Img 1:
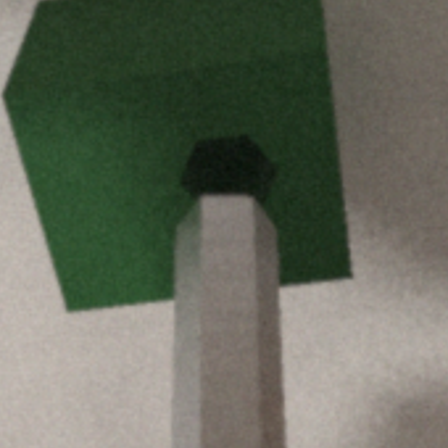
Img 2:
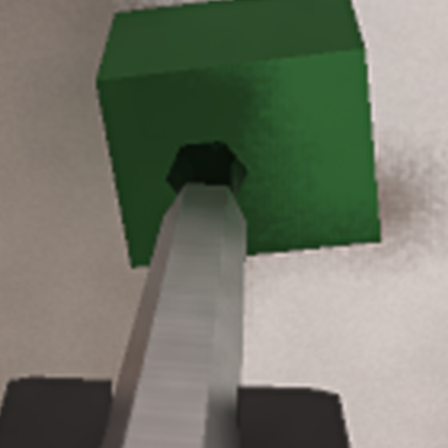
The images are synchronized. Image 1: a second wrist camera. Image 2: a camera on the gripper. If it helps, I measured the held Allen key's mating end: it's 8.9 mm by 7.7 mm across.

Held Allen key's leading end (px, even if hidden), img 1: (226, 224)
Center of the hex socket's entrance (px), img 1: (228, 177)
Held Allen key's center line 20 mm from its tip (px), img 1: (228, 403)
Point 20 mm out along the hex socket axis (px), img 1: (224, 296)
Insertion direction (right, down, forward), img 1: [0.00, -0.64, 0.77]
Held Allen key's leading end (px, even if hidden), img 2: (205, 218)
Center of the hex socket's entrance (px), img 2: (206, 175)
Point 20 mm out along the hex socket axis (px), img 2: (202, 269)
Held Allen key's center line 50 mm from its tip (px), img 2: (170, 442)
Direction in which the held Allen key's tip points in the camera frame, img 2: [0.06, -0.21, 0.98]
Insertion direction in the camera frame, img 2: [0.03, -0.42, 0.91]
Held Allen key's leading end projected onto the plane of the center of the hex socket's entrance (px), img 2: (207, 178)
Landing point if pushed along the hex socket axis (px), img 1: (228, 174)

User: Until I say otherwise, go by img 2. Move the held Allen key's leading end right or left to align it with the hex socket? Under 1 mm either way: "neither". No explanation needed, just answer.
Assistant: neither

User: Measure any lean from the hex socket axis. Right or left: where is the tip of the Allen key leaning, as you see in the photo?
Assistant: right

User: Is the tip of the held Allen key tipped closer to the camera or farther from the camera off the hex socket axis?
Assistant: Farther

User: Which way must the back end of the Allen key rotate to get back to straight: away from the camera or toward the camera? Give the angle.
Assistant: Away from the camera, 13°

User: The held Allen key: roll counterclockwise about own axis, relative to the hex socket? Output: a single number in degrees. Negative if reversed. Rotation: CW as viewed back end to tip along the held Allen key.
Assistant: -11

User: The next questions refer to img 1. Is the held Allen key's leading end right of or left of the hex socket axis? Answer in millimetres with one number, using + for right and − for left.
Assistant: 0

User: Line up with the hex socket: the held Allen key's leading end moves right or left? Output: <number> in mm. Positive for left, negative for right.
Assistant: 0
